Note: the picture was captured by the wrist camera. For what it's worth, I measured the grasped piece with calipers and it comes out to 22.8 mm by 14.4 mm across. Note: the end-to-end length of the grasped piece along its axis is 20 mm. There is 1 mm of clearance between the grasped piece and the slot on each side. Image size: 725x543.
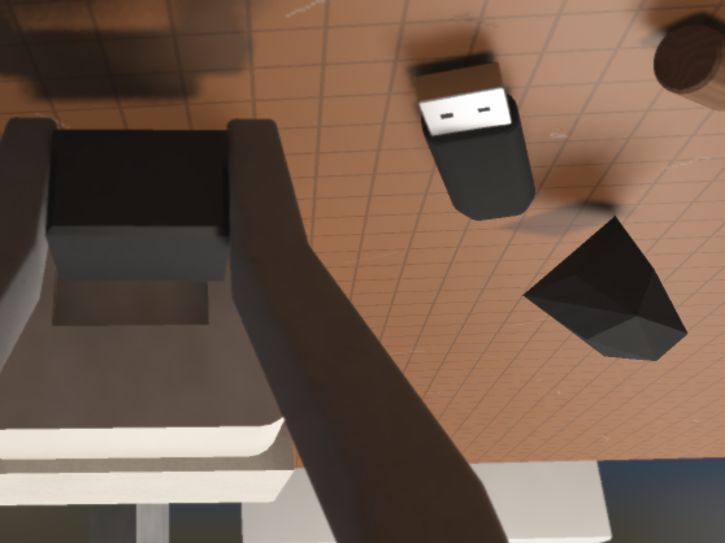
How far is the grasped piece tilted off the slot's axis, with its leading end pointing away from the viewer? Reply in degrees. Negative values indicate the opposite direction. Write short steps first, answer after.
If it were straight, the grasped piece would be seen about 20° from end-on
It's seen about 19° from end-on
Its back end leans 20 - 19 = 1° toward the viewer, so its leading end points away from the viewer
Answer: 1
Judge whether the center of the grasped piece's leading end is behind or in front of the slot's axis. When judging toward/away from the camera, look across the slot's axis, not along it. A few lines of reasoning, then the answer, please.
Leading end at [143, 233], slot at [131, 274]
Gap along the axis ≈ 22.0 mm
Pushed straight in, it lands at [147, 280]
Its miss has a component of 7.5 px toward the viewer
Scale that way ≈ 6.03 px/mm
Offset = 7.5 / 6.03 = 1.2 mm
Answer: in front
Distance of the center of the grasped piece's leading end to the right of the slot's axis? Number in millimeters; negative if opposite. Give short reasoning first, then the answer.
Leading end at [143, 233], slot at [131, 274]
Gap along the axis ≈ 22.0 mm
Pushed straight in, it lands at [147, 280]
Its miss has a component of 15.6 px to the right
Scale that way ≈ 6.21 px/mm
Offset = 15.6 / 6.21 = 2.5 mm
Answer: 2.5
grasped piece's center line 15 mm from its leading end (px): [140, 194]
